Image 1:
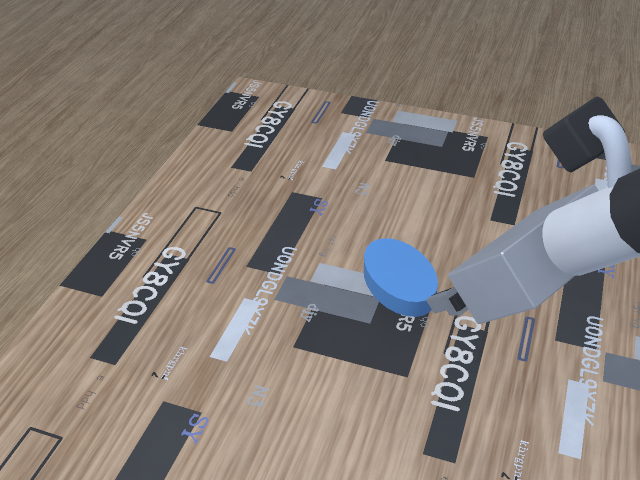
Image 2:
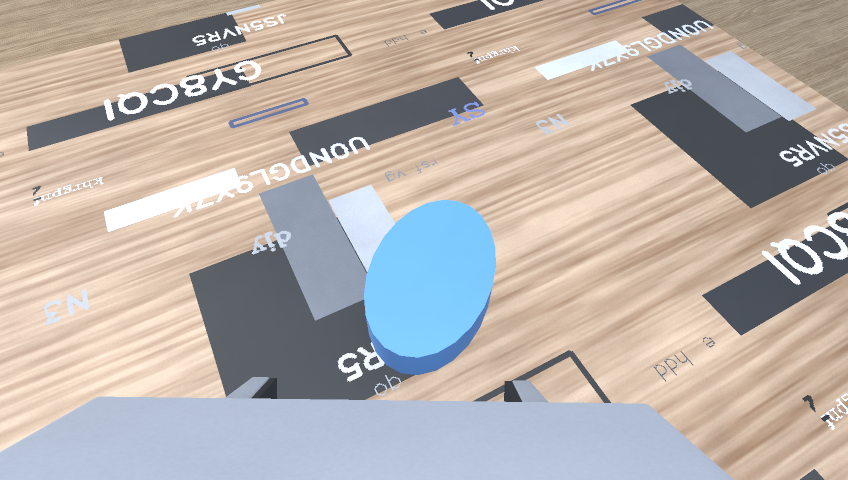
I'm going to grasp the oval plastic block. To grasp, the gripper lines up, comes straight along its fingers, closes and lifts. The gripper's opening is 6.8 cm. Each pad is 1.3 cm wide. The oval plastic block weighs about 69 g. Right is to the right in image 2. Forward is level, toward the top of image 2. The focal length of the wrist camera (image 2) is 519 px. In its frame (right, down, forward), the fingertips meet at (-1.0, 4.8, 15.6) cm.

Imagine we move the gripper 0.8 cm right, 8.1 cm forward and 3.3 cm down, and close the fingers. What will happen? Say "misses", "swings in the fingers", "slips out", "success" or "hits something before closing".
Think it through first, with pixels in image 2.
Open fingertips: (343, 245) and (496, 246)
Their height above the table: 3.6 cm
Way in: clear.
Between the pads: nothing. They close 1.7 cm short of it.
Answer: misses
